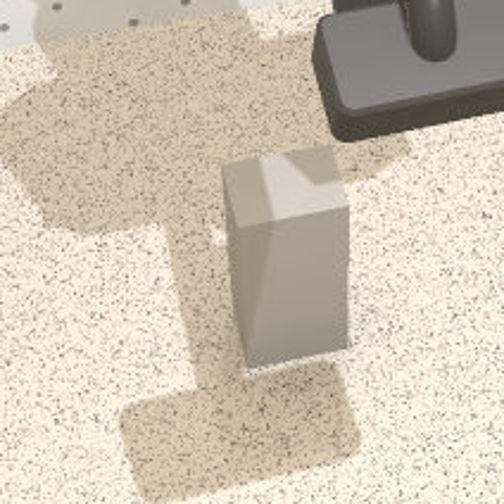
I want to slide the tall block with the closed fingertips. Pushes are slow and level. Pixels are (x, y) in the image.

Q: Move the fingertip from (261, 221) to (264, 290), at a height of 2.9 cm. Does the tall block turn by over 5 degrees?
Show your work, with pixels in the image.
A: In the image, it goes mostly down.
The center of mass is at (287, 260). Projected to the push's height, it's at (288, 294).
The push's line passes left of the center of mass.
Pushing down, left of the center of mass, turns it counterclockwise.
Answer: Yes
